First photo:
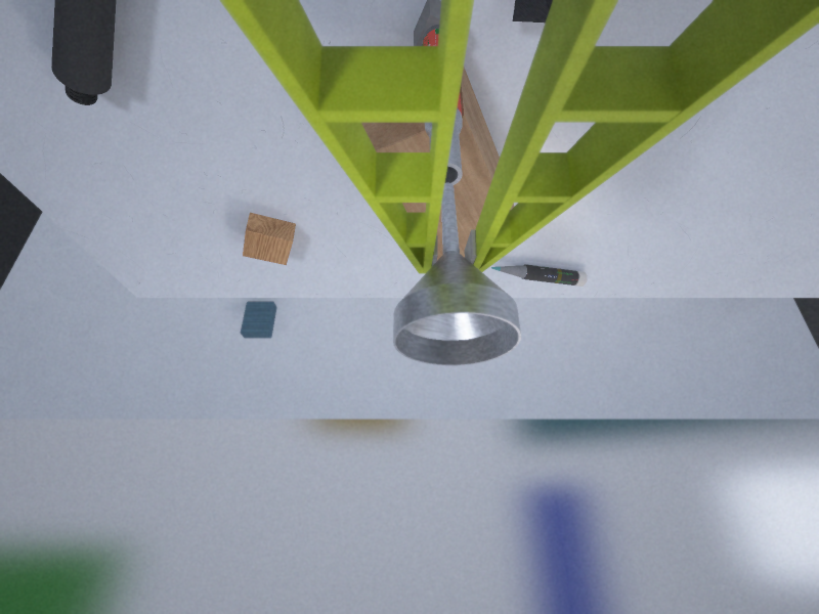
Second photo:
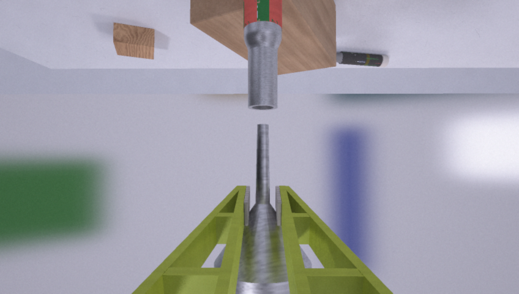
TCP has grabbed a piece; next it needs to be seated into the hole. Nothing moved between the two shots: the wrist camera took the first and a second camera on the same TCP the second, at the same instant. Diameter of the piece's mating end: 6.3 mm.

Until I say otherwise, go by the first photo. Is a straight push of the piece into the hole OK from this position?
Yes. It's lined up and straight, so slide it straight in.
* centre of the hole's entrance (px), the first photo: (446, 175)
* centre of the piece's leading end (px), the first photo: (447, 187)
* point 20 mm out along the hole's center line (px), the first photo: (448, 211)
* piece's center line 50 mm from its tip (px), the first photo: (453, 292)
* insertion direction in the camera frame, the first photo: [0.00, -0.87, 0.49]
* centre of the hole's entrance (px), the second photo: (262, 107)
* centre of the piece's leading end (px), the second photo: (262, 124)
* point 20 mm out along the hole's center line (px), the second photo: (262, 152)
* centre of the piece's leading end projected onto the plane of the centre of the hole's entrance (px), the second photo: (262, 107)
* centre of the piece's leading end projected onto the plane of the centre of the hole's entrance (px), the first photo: (446, 173)

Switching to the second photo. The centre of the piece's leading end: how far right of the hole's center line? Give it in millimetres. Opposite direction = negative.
0.1
